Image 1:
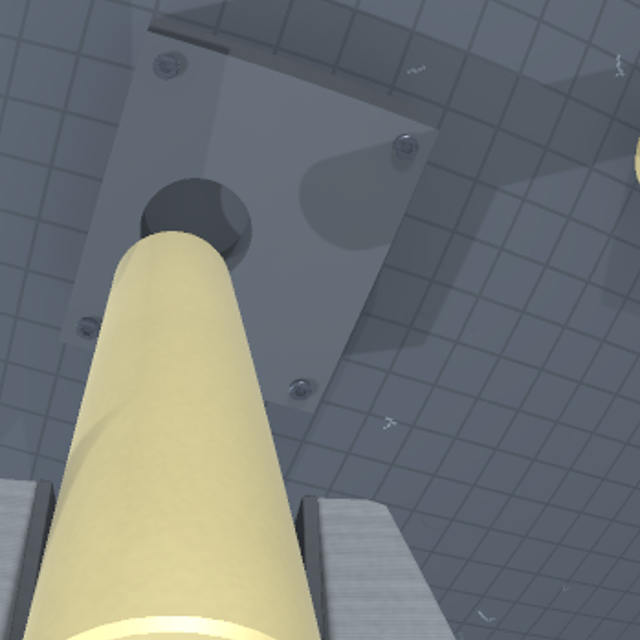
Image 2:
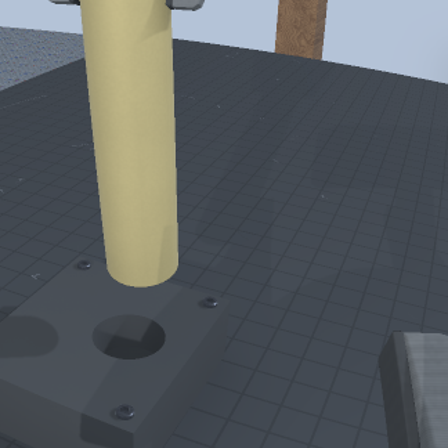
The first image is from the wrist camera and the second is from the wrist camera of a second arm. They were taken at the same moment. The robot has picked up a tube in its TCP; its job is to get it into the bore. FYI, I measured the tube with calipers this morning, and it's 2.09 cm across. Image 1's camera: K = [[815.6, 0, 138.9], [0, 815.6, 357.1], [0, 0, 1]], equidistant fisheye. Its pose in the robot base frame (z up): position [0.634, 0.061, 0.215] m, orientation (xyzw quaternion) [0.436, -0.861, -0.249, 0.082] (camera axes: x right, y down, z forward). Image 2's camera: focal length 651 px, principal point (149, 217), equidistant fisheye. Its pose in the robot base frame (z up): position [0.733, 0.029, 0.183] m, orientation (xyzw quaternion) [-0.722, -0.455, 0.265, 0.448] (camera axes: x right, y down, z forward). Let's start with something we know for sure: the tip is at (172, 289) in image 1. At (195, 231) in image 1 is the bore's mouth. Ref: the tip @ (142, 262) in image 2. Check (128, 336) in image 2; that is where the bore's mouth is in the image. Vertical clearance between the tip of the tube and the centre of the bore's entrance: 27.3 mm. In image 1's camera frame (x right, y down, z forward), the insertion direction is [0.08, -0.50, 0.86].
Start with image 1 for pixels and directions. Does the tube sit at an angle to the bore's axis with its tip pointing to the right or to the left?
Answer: left

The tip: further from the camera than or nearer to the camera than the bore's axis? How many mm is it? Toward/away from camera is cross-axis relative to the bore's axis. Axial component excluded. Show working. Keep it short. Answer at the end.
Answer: Image 1: tip at (172, 289), bore at (195, 231)
Image 2: tip at (142, 262), bore at (128, 336)
Let g be the gap along the axis, d the offset away from image 1's camera, and s the offset to the right in image 1
s ≈ -3.8 mm
In image 1 it looks 10.3 mm out along the axis: 0.36 g + 0.93 d + 0.03 s = 10.3
In image 2 it looks 21.3 mm out along the axis: 0.79 g + 0.59 d + 0.15 s = 21.3
Solving: g = 27.2 mm, d = 0.7 mm
Final answer: 0.7 mm further

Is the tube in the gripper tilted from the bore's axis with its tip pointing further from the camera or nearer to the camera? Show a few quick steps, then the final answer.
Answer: If it were straight, the tube would be seen about 25° from end-on
It's seen about 16° from end-on
Its tail end leans 25 - 16 = 9° nearer to the camera, so its tip points further from the camera
Final answer: further

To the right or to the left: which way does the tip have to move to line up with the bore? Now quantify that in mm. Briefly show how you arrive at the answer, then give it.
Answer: Tip at (172, 289), bore at (195, 231)
Gap along the axis ≈ 27.3 mm
Pushed straight in, it lands at (177, 233)
Its miss has a component of 18.3 px to the left
Scale that way ≈ 4.85 px/mm
Offset = 18.3 / 4.85 = 3.8 mm
Final answer: 3.8 mm right
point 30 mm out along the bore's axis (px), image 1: (193, 294)
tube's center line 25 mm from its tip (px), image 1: (172, 335)
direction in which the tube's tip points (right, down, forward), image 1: [0.04, -0.35, 0.94]
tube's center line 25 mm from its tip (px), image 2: (137, 191)
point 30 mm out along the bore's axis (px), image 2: (129, 254)
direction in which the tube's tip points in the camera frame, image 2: [0.04, 0.81, 0.59]
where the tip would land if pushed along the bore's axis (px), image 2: (140, 336)

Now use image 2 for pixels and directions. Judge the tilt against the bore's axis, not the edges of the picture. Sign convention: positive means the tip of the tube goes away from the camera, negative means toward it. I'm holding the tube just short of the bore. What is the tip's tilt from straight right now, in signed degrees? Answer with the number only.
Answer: 9

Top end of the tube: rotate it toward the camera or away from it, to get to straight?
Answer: Away

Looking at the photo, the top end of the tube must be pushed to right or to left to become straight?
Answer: right

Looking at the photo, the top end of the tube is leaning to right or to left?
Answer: left
